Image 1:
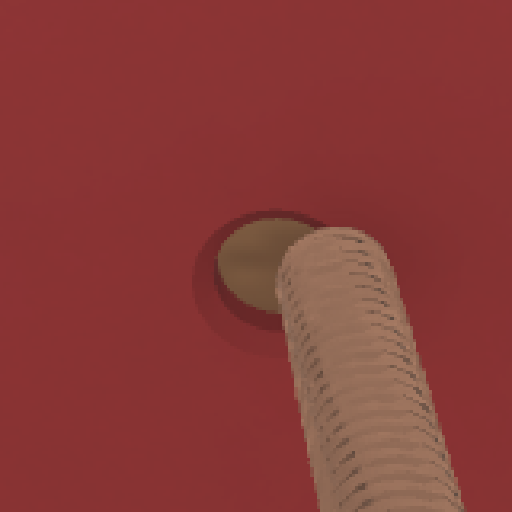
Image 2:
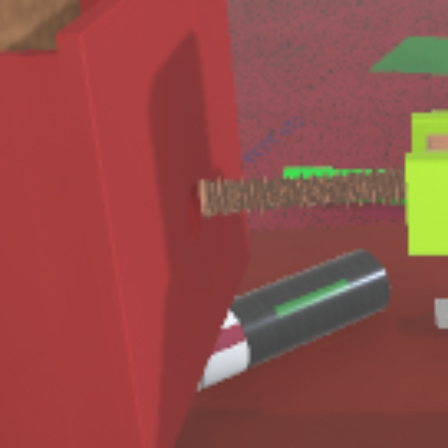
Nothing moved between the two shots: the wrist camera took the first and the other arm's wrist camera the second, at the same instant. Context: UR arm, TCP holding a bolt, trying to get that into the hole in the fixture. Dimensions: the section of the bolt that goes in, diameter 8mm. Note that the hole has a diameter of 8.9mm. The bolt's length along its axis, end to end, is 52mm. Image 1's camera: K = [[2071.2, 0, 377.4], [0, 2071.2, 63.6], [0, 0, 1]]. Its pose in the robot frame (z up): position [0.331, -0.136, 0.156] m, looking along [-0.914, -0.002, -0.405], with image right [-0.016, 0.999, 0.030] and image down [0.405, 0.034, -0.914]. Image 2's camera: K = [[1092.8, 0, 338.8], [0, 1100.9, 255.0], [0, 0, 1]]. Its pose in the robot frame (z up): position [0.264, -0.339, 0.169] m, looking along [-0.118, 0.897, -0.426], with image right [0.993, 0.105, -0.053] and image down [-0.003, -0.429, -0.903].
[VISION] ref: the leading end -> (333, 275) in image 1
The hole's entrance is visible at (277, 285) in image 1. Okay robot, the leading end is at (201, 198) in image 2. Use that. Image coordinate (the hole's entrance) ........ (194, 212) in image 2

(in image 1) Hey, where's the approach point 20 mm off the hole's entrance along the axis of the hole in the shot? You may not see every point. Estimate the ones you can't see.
(256, 455)
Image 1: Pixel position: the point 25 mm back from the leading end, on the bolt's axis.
(387, 495)
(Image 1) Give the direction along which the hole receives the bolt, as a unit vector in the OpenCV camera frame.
[0.02, -0.40, 0.91]
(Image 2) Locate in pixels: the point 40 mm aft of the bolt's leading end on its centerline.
(398, 184)
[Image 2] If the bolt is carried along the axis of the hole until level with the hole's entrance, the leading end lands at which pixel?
(198, 198)
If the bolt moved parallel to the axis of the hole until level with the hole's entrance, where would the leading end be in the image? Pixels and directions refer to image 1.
(333, 270)
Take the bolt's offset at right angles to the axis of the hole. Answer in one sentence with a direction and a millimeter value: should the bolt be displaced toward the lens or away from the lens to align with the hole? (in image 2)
It should be displaced 3 mm toward the lens.
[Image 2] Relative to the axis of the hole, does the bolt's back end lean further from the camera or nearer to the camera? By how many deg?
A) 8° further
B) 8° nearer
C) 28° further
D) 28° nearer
A
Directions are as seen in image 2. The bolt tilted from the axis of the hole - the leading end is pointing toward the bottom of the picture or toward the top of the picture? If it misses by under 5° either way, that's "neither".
neither
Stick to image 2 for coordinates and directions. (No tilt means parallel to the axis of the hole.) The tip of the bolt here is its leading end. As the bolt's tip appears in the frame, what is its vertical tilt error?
Tip tilted down
